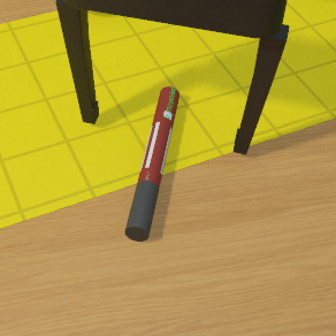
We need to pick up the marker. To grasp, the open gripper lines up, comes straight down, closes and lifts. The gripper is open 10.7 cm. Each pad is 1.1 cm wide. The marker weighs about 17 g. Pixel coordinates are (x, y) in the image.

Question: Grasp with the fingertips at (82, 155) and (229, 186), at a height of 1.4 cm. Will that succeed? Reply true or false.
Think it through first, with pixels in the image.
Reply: Way in: clear.
The fingers overlap it by 0.2 cm from their tips.
They meet a corner or a slope.
That's too steep for friction to hold.
Answer: false
